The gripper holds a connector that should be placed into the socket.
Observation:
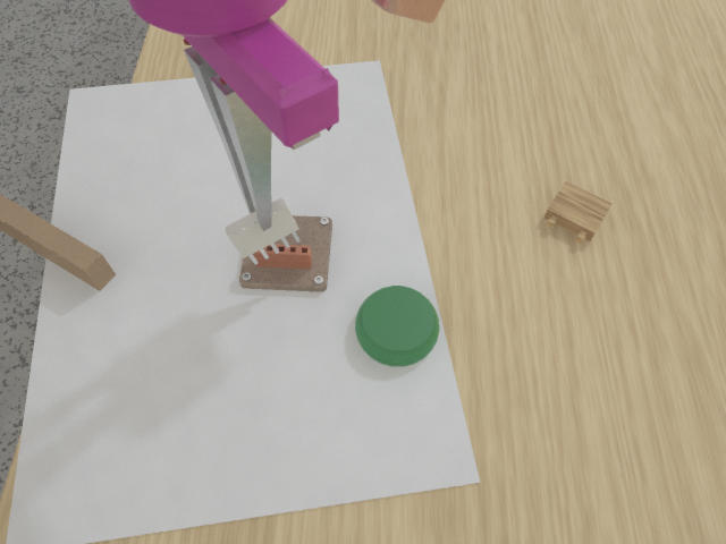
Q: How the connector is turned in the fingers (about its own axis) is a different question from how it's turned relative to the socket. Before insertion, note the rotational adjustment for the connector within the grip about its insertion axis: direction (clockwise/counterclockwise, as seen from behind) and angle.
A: Counterclockwise, 11°
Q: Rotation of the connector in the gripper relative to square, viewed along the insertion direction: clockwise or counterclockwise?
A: Clockwise
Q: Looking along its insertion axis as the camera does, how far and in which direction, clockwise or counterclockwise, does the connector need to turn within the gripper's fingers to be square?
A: It needs to turn 11° counterclockwise in the fingers.
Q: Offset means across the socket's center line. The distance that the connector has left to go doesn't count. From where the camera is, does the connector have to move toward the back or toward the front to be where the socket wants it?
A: back
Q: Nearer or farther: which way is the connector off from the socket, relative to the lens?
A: Nearer
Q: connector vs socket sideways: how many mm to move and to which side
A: 3.0 mm, right
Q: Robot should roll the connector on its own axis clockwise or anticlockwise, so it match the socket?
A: clockwise
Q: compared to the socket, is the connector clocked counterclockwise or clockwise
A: counterclockwise
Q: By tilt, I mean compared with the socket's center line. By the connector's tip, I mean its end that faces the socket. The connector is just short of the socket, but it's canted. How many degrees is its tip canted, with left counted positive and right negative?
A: -13°
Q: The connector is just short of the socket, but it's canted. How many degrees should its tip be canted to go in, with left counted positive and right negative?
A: +13°
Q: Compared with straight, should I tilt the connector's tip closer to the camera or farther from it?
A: Farther from the camera.
